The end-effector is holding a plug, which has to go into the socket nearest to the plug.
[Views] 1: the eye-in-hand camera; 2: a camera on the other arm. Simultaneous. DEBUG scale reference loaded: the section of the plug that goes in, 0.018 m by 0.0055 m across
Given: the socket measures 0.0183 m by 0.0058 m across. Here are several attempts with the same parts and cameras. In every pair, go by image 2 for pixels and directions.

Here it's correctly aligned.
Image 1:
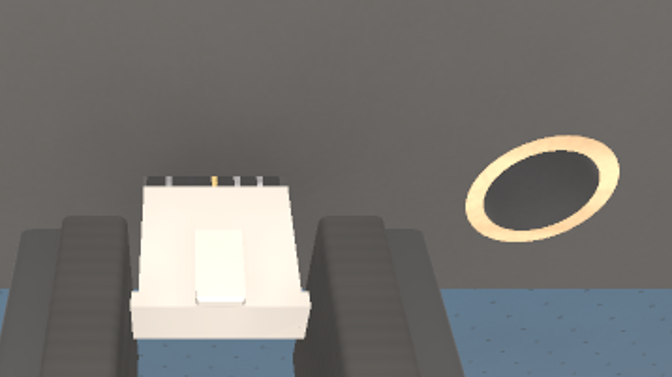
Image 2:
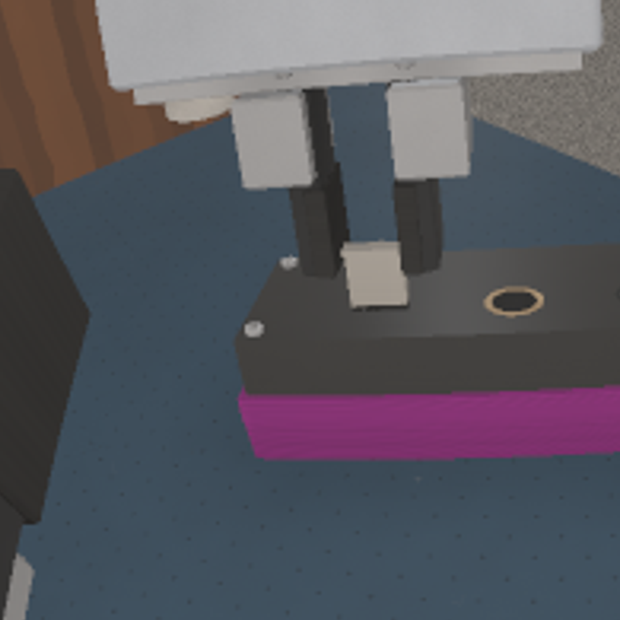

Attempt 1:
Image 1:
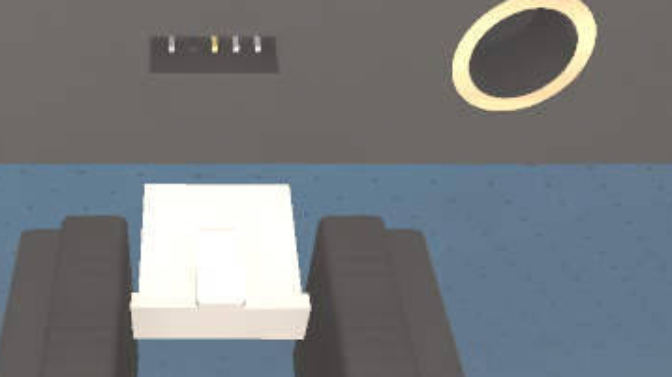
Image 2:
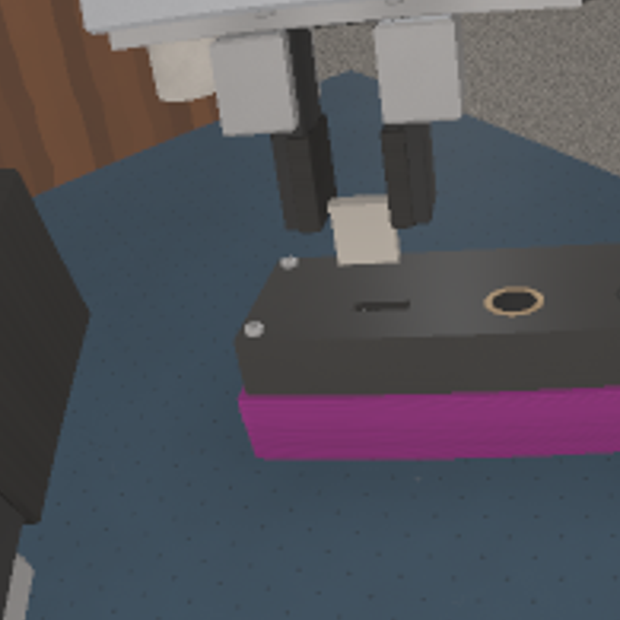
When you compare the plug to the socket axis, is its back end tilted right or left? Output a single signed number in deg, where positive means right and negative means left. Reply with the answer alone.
-1

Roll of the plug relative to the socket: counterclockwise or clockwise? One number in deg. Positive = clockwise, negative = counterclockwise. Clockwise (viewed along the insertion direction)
0

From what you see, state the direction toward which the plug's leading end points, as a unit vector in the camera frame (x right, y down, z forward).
[0.10, 0.90, 0.42]

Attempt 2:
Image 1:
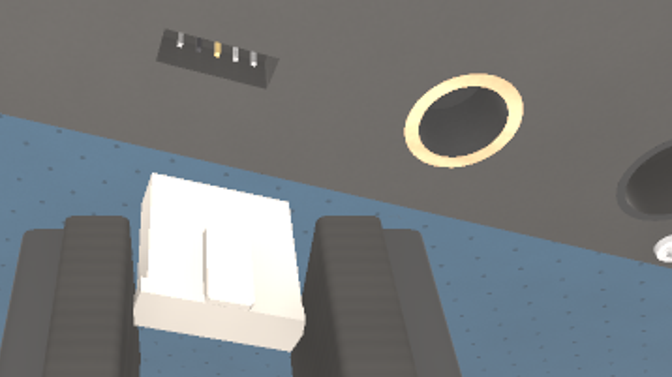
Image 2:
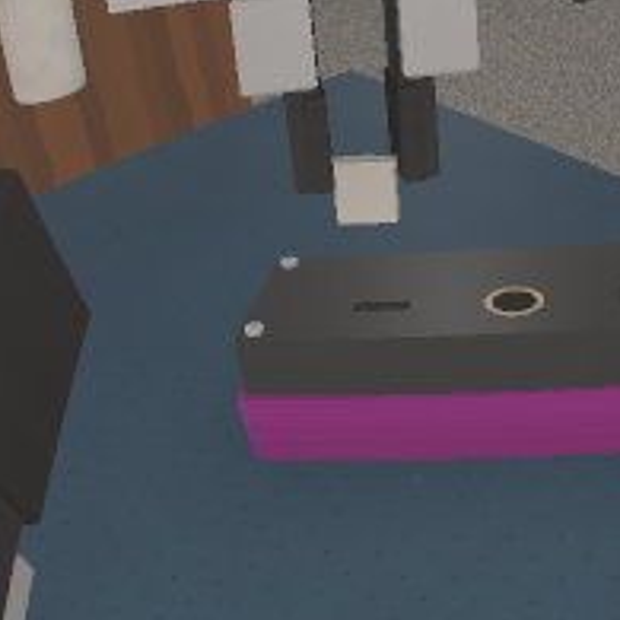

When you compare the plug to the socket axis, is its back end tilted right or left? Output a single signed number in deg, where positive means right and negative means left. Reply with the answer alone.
1

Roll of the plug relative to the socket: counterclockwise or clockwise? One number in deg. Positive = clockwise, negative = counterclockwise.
1

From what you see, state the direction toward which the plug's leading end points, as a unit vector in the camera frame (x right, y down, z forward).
[0.06, 0.91, 0.41]

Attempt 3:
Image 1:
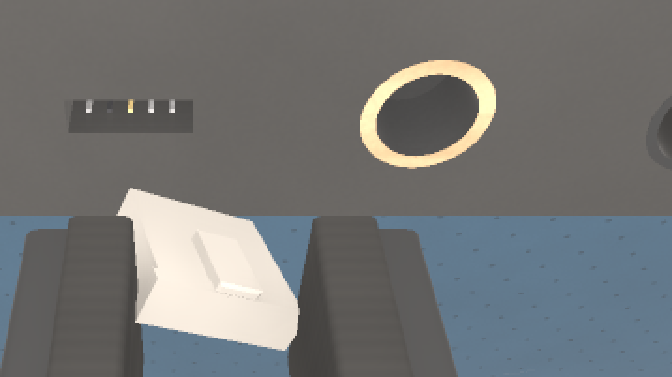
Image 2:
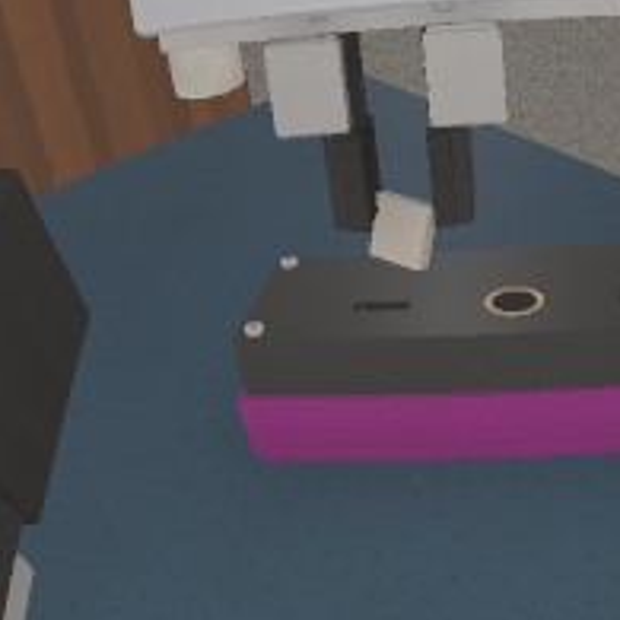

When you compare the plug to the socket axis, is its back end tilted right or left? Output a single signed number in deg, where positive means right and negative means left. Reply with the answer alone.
15

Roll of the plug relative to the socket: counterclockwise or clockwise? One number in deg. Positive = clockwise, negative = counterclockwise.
26

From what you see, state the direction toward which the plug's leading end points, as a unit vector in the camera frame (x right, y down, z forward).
[-0.16, 0.96, 0.23]

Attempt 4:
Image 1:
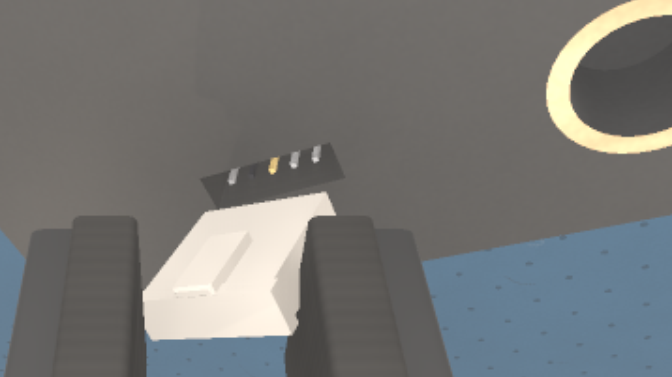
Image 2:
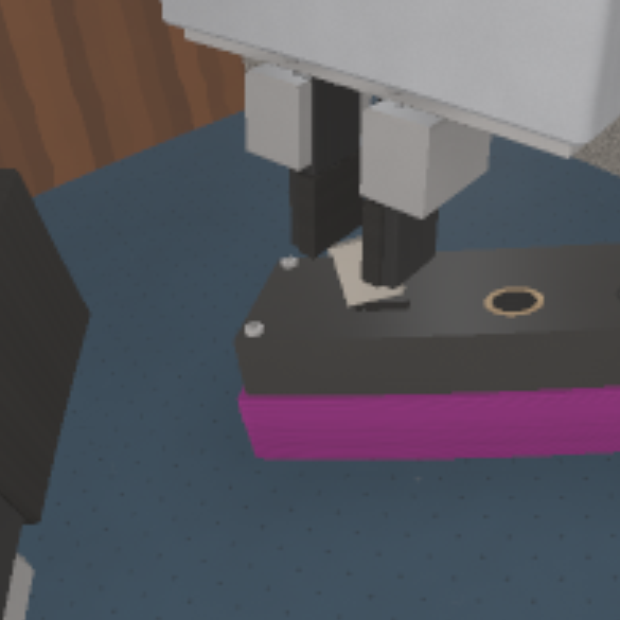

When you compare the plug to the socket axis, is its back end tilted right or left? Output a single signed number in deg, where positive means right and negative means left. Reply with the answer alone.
-9

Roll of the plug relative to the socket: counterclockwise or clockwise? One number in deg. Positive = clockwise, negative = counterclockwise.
-2

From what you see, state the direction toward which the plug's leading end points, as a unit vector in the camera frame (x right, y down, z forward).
[0.27, 0.94, 0.20]

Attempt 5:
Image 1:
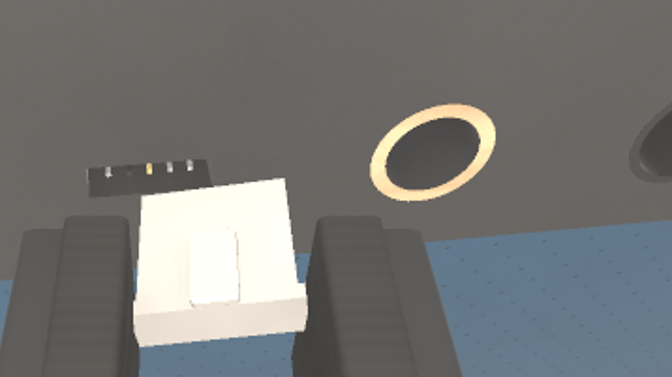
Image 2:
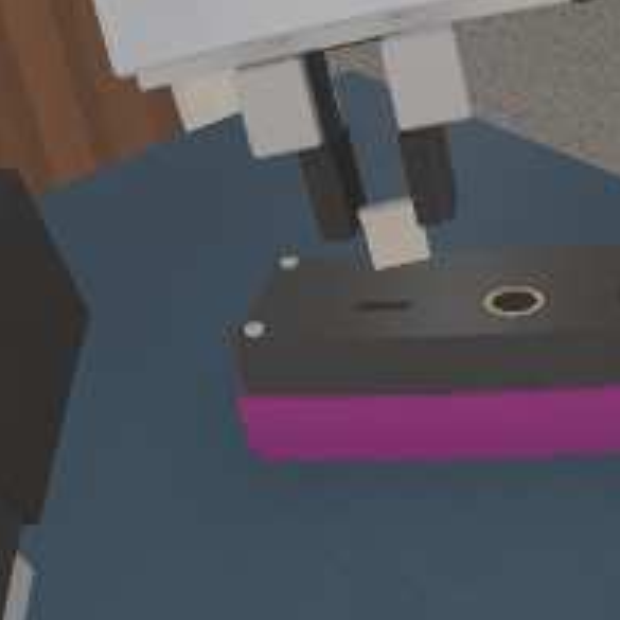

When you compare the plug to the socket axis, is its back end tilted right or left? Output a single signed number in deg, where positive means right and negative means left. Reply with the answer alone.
-7

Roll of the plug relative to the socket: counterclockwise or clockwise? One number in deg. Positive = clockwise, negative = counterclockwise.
-10

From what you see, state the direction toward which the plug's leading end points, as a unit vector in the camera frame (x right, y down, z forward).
[0.21, 0.91, 0.37]
